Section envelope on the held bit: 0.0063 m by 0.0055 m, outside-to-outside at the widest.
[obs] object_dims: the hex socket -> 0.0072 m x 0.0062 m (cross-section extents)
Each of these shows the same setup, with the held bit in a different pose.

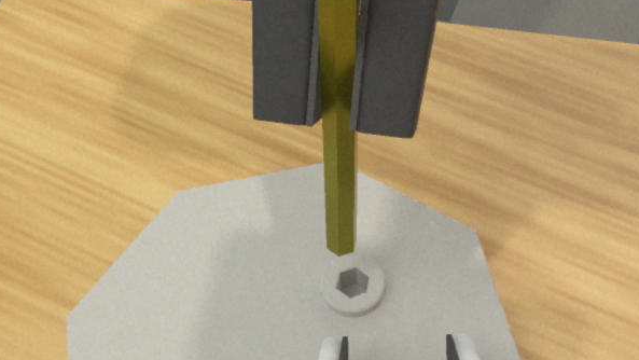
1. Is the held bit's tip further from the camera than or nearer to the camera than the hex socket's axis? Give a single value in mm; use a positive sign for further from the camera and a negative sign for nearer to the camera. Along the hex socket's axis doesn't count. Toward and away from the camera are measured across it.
+3
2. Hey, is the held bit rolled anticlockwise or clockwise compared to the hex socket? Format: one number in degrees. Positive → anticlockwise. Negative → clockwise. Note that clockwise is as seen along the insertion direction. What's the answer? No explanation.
0

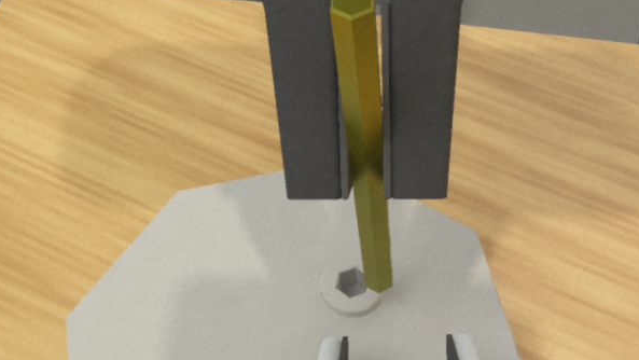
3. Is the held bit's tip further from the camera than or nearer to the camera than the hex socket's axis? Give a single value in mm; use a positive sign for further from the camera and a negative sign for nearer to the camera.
-2
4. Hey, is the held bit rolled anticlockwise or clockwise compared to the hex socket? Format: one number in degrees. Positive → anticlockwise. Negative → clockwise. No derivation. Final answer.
+8

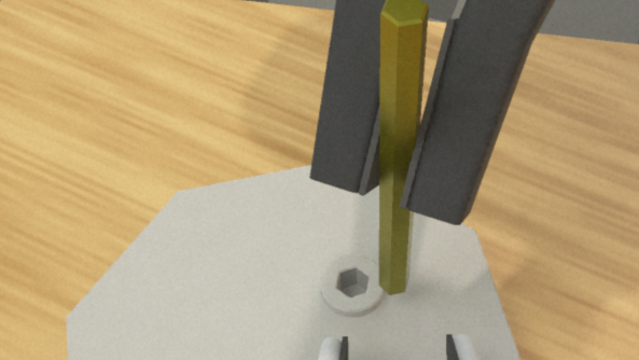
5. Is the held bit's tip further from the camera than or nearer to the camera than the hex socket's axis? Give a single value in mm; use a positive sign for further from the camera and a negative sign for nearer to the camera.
-2
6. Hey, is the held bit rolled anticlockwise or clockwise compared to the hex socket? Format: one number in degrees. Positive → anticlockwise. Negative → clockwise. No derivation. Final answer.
-7

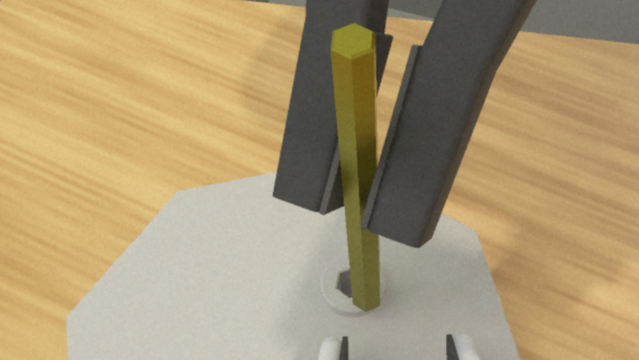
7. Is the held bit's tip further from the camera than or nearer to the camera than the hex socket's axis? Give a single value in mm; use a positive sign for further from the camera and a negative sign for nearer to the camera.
-4
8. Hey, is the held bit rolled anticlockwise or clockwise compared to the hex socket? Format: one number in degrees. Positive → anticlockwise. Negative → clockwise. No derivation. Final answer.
+6

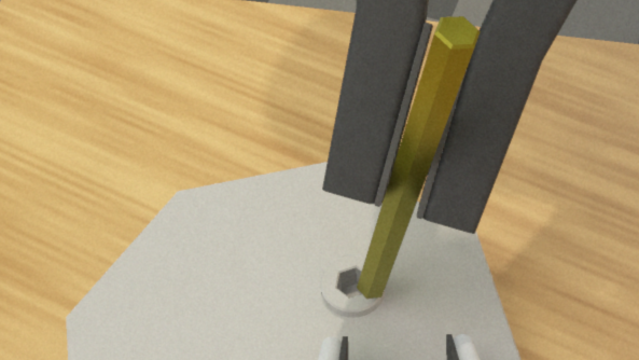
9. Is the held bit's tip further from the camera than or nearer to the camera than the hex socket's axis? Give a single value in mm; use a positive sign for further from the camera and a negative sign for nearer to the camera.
-2
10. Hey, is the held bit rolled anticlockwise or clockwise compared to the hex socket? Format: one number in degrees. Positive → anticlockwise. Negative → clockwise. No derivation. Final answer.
-9
